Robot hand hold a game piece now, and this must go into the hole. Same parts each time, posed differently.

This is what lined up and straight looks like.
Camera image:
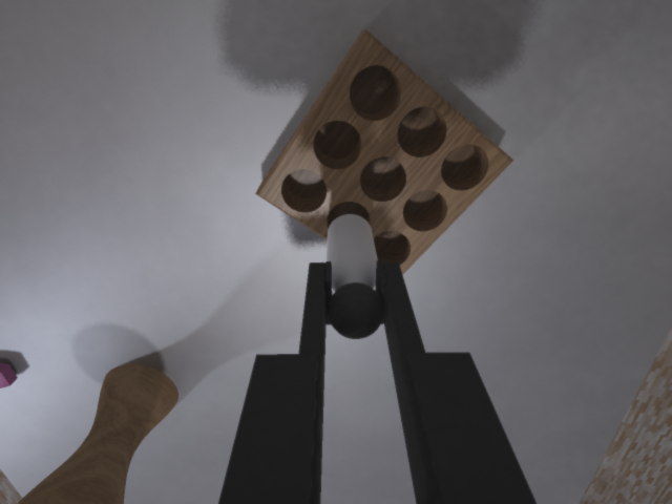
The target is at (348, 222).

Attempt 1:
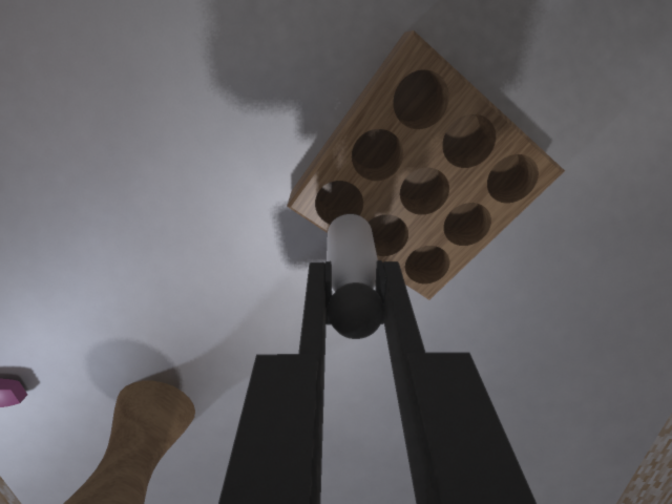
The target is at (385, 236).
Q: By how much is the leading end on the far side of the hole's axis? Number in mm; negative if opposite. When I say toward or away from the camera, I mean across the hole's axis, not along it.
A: -4.7
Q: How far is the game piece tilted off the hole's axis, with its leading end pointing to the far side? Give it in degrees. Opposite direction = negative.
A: 0
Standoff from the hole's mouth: 0.2 mm

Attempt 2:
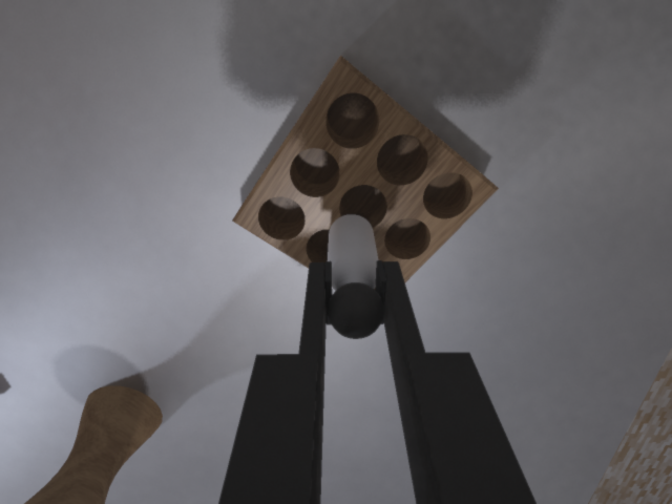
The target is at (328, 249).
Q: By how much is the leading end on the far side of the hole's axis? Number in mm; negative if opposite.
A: -10.1
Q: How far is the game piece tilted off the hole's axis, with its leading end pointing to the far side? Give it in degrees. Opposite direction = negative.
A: 0
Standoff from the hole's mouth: 2.3 mm
